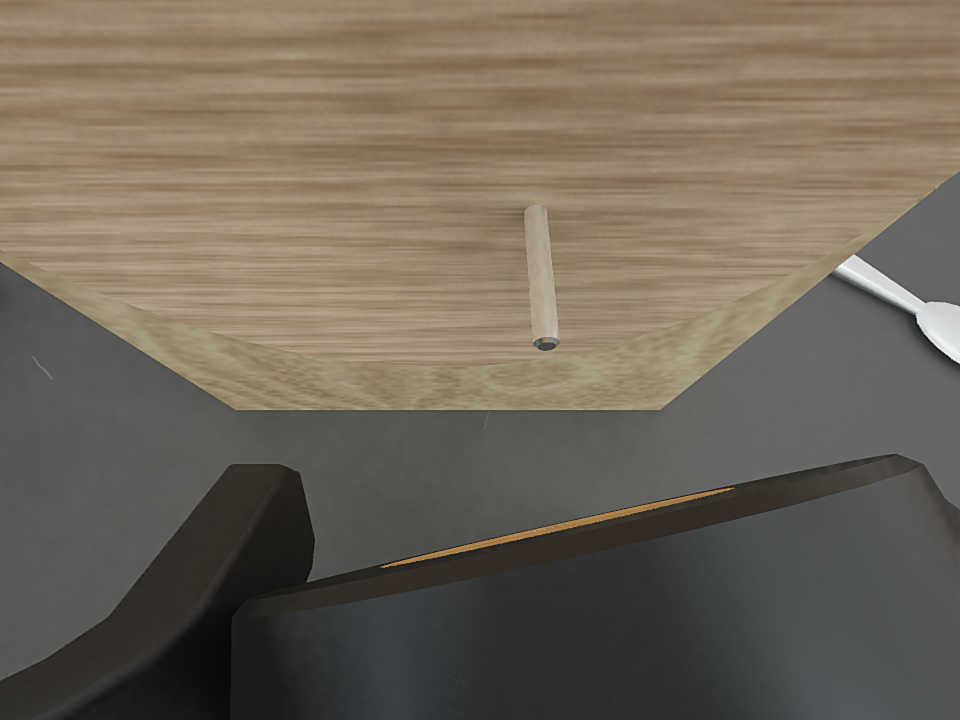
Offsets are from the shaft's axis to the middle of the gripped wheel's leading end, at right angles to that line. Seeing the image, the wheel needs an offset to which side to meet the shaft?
The right

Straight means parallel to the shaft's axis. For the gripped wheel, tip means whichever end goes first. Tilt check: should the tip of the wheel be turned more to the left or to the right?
right

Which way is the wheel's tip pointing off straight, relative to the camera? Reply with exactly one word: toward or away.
toward
